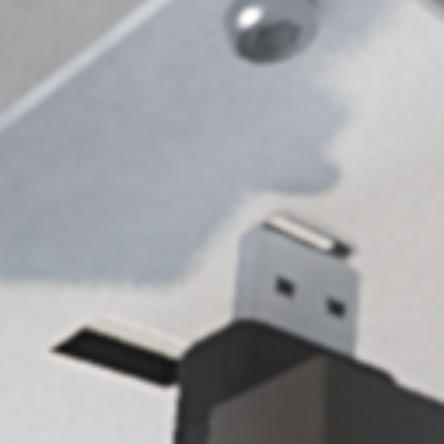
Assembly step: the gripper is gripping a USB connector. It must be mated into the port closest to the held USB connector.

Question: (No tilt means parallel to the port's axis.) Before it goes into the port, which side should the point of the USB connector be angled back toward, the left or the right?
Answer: It should be angled back toward the left.
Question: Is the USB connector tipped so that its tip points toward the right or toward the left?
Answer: Its tip points toward the right.
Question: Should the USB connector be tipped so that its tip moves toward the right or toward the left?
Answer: Its tip should move toward the left.
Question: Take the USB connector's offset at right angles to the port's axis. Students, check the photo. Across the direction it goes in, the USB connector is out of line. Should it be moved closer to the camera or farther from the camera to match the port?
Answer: Farther
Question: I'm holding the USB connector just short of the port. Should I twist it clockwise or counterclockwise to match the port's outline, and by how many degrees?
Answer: Clockwise, 17 degrees.
